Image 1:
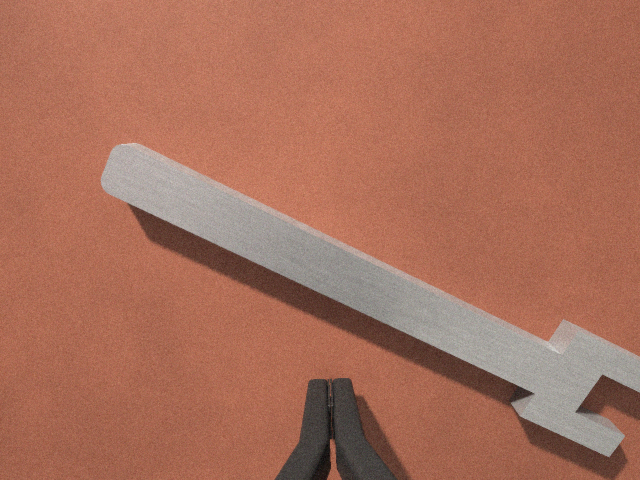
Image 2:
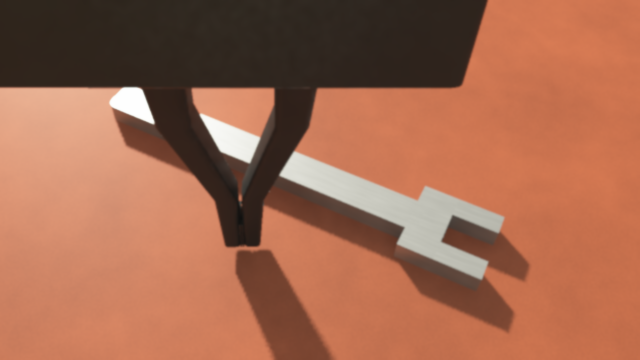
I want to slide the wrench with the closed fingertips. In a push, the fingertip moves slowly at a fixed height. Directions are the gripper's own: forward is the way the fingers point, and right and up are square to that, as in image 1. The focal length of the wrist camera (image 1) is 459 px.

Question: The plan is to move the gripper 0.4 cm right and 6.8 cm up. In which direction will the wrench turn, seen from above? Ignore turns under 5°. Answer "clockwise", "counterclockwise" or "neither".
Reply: clockwise

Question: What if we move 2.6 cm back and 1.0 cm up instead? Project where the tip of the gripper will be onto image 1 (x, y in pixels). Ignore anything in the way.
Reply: [331, 415]

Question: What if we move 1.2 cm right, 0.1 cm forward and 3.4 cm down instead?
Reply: [366, 474]
